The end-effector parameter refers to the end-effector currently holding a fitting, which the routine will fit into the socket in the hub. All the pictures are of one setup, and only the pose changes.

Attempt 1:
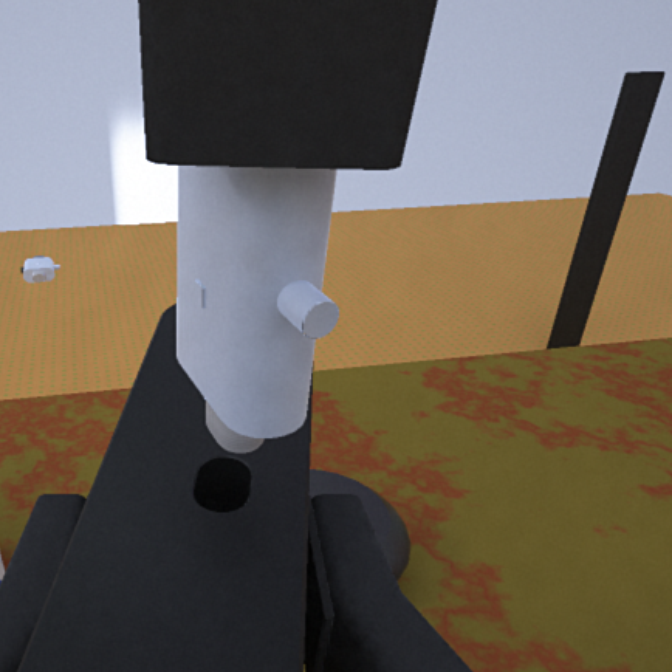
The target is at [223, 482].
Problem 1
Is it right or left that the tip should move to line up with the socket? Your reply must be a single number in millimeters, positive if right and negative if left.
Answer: -1.2
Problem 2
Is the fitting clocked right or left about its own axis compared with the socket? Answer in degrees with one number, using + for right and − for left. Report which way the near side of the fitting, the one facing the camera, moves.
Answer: 32

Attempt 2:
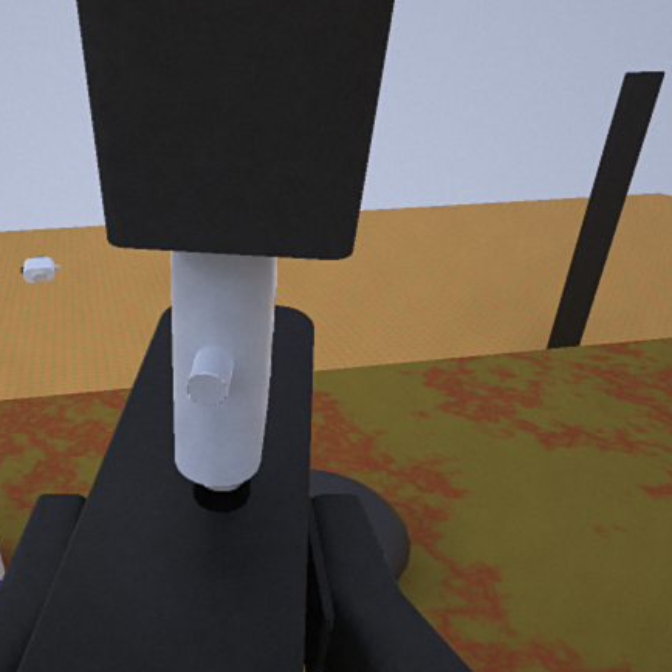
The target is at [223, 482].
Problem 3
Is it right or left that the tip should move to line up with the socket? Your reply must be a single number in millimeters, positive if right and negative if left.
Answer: 0.0
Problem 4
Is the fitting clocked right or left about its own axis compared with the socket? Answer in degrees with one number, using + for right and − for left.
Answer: 0

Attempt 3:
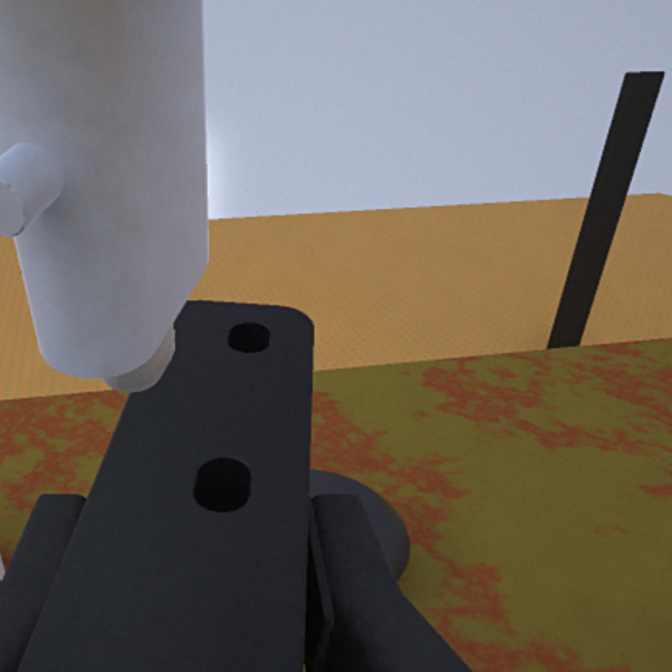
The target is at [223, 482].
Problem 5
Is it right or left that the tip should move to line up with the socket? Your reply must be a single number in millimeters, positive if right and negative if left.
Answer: 9.0
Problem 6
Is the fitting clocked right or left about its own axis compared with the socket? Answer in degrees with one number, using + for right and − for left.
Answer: -10

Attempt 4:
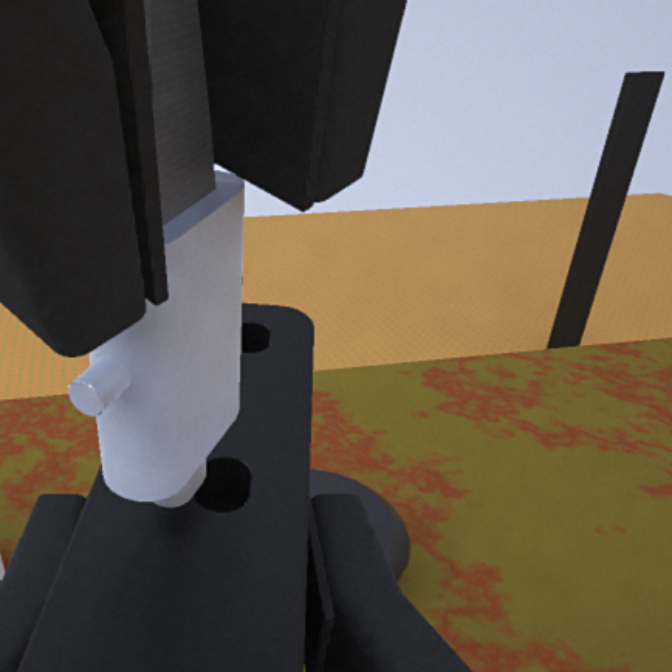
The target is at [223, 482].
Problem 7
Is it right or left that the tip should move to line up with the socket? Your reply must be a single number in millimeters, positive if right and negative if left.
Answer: 5.9
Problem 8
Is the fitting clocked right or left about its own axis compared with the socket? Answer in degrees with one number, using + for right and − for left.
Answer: -19

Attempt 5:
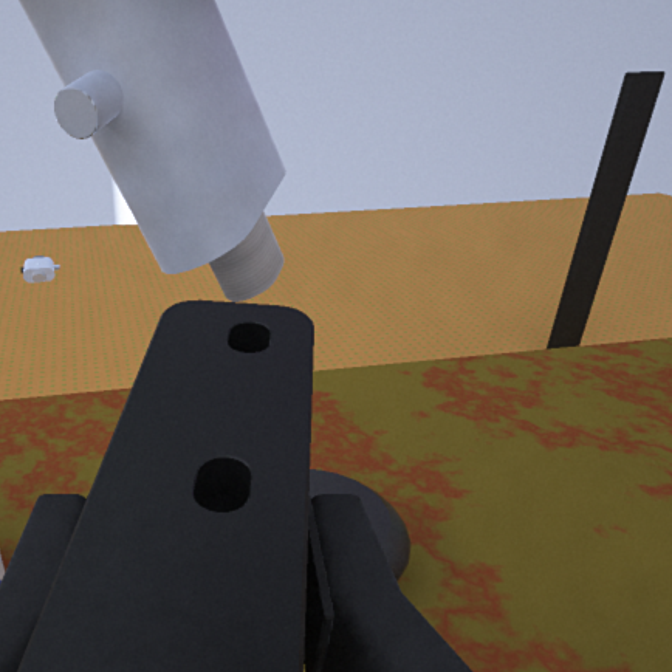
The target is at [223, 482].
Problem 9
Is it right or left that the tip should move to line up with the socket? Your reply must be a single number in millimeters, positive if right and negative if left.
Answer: -2.9
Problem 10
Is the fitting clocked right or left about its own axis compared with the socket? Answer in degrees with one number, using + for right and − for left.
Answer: -12

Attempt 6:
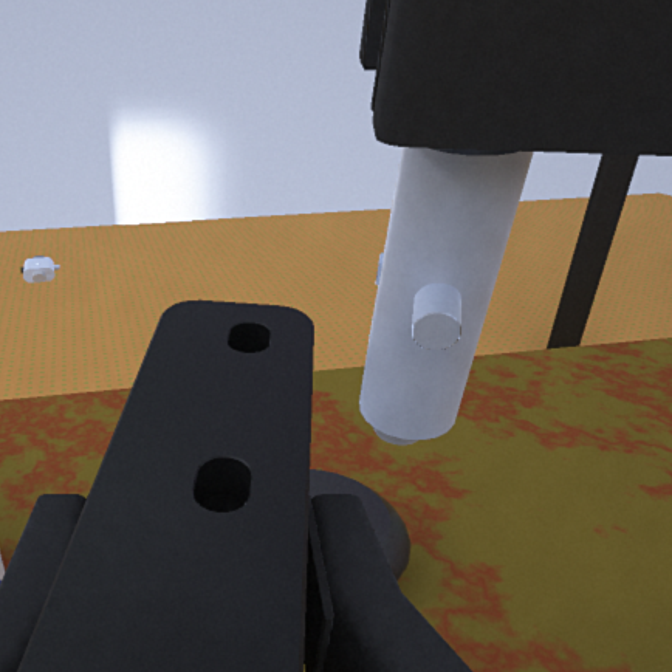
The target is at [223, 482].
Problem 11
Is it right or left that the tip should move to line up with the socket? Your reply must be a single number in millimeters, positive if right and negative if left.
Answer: -20.1
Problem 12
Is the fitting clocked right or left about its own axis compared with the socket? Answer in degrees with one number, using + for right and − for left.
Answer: -7

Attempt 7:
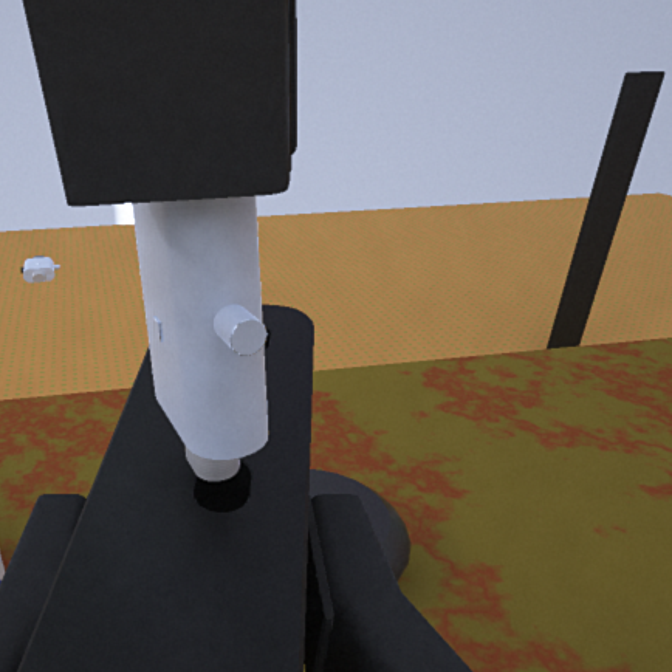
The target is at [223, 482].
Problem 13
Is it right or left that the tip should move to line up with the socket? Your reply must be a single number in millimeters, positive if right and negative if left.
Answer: 1.4
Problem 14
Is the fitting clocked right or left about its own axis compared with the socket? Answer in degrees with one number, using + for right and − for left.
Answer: 28

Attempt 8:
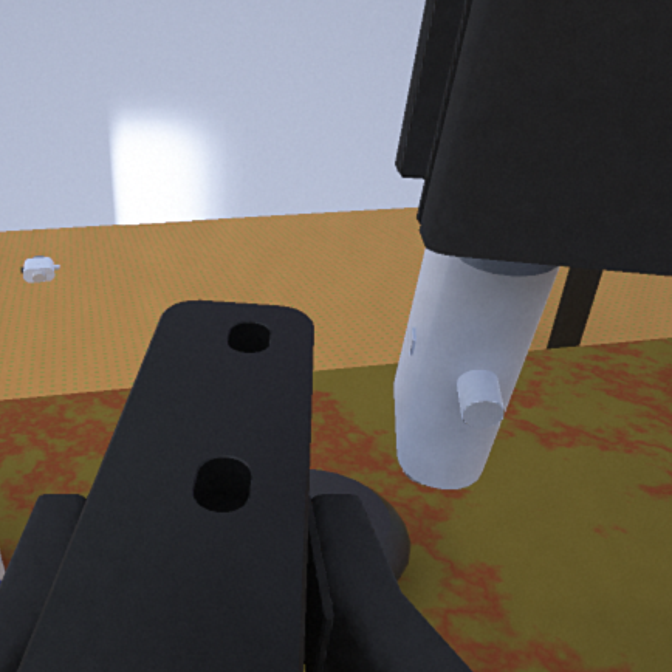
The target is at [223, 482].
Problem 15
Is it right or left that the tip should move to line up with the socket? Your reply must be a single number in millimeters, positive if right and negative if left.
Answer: -24.9
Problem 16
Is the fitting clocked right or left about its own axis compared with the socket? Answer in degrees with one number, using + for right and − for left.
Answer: -2
